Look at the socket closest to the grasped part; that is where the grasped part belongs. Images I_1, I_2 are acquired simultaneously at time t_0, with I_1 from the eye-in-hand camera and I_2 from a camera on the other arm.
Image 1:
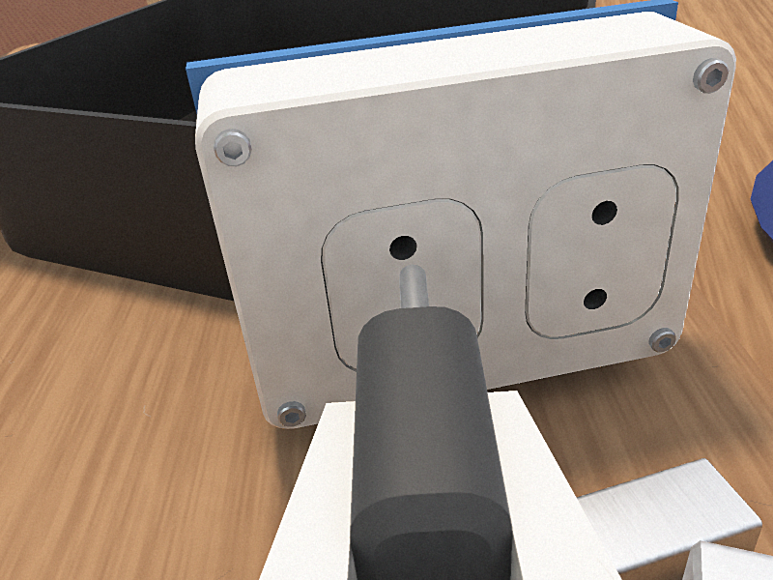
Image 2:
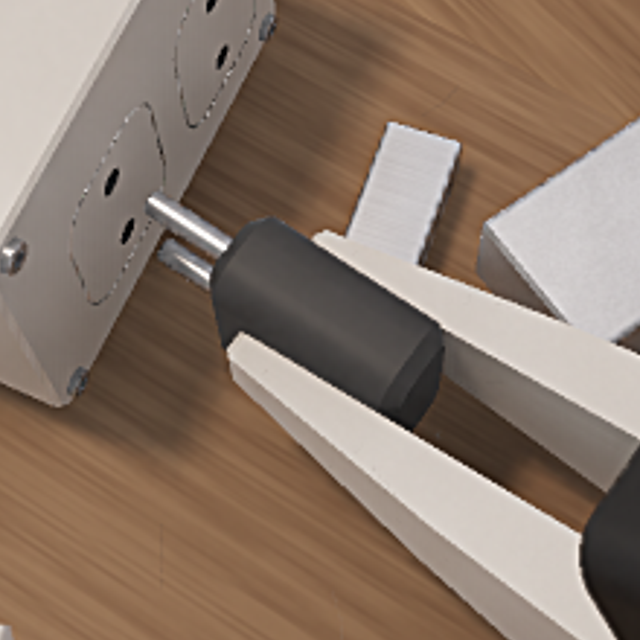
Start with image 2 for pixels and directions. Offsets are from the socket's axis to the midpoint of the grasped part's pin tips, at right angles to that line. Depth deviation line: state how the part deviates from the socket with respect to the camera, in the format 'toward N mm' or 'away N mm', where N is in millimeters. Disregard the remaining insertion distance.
away 1 mm

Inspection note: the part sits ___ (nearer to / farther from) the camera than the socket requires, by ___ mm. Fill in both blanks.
Farther from, 1 mm

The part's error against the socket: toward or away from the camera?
Away

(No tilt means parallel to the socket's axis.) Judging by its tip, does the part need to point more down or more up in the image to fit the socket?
down

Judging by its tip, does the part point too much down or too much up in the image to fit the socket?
up

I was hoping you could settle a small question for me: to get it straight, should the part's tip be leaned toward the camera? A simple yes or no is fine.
Yes

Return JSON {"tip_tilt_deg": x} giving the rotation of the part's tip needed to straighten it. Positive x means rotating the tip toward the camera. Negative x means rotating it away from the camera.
{"tip_tilt_deg": 3}
